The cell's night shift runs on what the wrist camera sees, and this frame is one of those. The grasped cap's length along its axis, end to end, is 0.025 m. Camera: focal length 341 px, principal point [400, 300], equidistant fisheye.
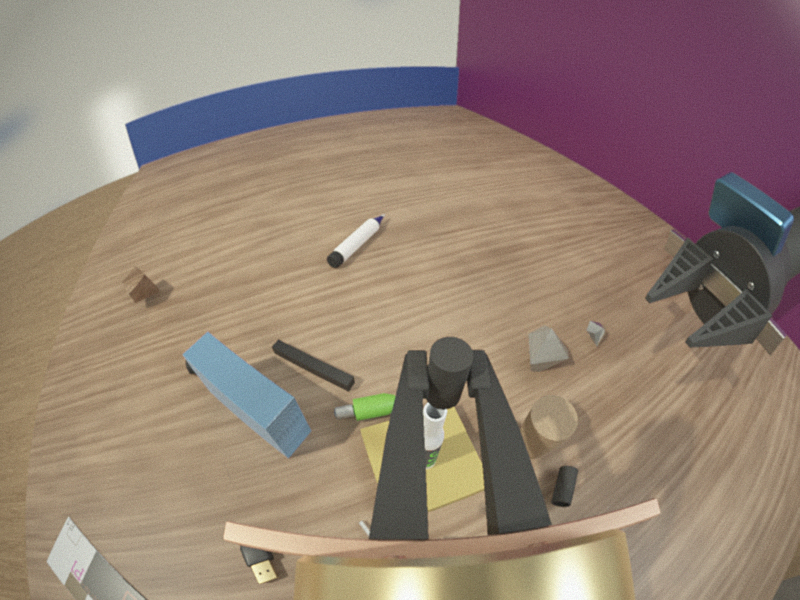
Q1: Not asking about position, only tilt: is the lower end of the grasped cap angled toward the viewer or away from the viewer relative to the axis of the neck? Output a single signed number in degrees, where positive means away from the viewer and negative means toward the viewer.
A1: 0

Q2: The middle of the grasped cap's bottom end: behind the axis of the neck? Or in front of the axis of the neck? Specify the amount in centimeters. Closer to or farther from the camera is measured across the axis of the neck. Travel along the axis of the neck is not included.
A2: In front, 0.74 cm
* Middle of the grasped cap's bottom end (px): [442, 393]
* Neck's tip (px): [435, 410]
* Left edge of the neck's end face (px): [424, 408]
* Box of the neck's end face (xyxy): [423, 400, 446, 421]
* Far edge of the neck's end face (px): [437, 401]
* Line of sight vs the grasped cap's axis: 30°
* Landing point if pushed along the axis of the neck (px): [435, 426]
